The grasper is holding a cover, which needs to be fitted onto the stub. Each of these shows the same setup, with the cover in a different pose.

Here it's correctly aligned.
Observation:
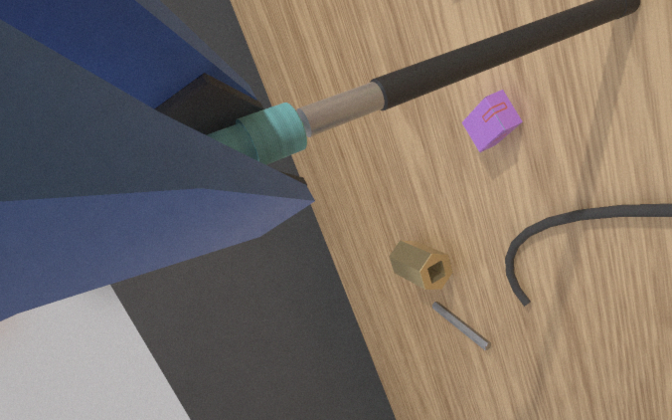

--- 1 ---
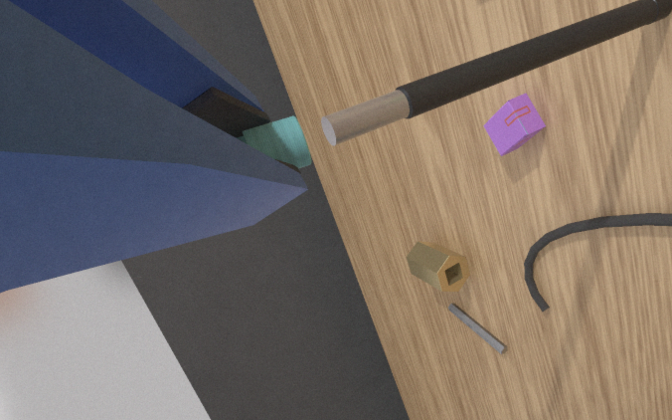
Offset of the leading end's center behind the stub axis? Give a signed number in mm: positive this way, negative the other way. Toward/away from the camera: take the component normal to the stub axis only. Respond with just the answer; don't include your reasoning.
0.1

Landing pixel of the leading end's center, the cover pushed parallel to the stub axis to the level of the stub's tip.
(328, 130)

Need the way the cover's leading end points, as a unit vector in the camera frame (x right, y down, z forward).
[0.90, -0.35, 0.25]

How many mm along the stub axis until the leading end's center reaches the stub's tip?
6.3 mm
